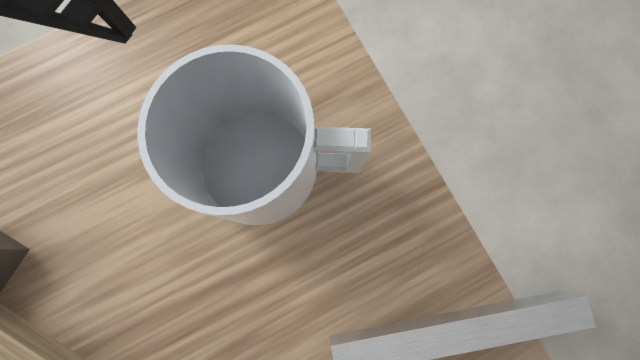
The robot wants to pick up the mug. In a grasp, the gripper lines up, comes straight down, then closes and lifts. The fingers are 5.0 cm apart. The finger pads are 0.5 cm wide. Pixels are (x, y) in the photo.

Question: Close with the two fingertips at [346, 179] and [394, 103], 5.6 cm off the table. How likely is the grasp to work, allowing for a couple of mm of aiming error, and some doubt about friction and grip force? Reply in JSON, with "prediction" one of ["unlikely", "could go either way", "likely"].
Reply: {"prediction": "unlikely"}
